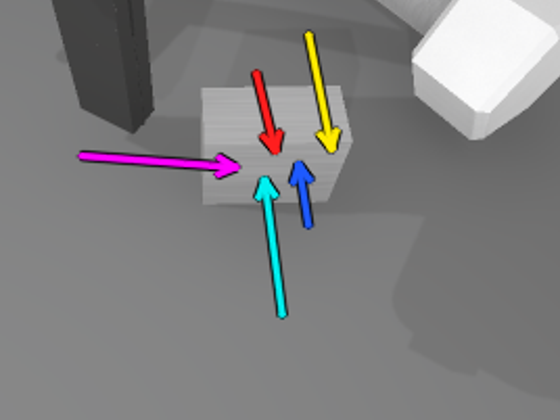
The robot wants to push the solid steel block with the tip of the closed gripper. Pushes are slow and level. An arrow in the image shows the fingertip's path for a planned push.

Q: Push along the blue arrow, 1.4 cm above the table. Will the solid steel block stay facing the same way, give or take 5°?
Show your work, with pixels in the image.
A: The push goes from [308, 225] to [298, 164].
In the image, it goes mostly up.
The center of mass is at [267, 148]. Projected to the push's height, it's at [266, 154].
The push's line passes right of the center of mass.
Pushing up, right of the center of mass, turns it counterclockwise.
Answer: No
